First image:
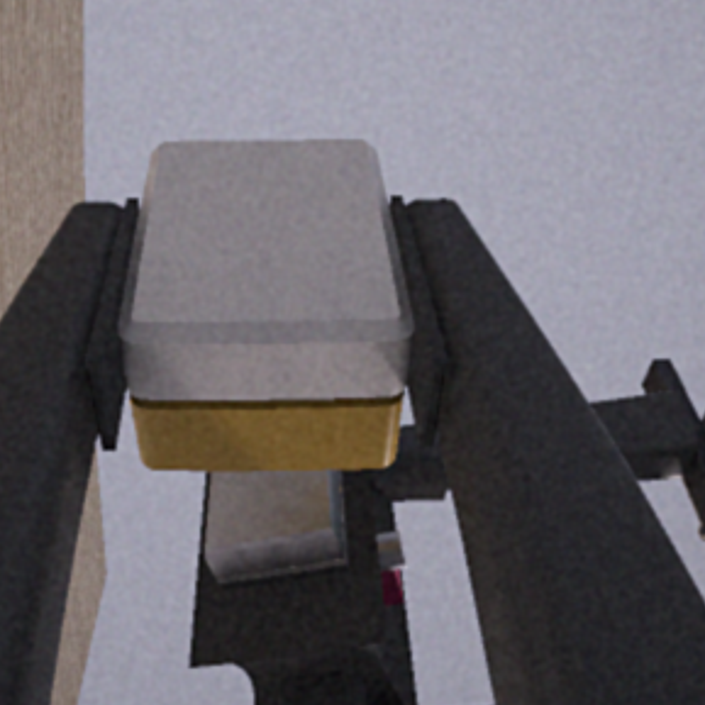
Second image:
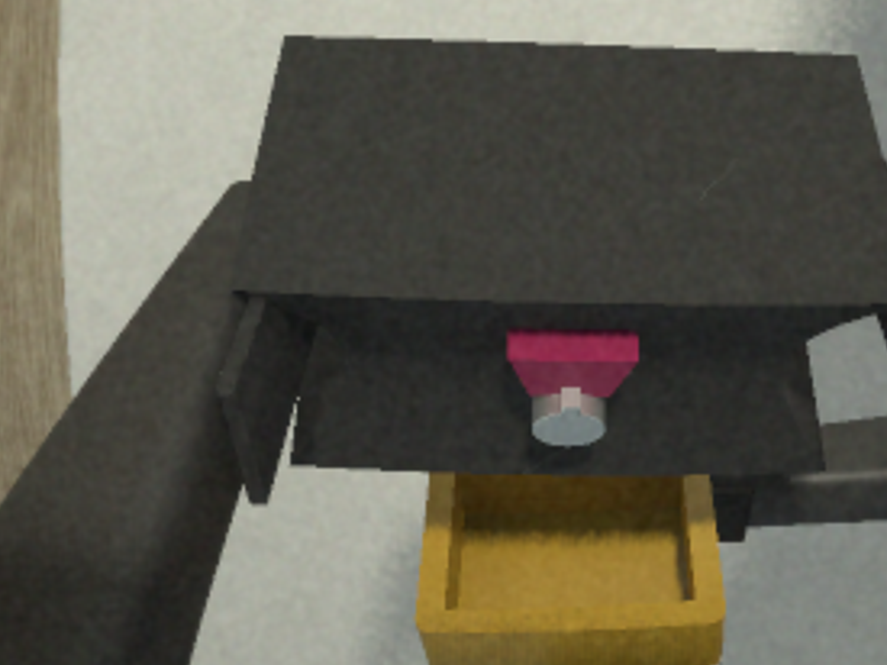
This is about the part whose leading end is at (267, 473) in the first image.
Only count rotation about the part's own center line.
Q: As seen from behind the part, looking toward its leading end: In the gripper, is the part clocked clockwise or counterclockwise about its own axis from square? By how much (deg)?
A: 0.3° counterclockwise
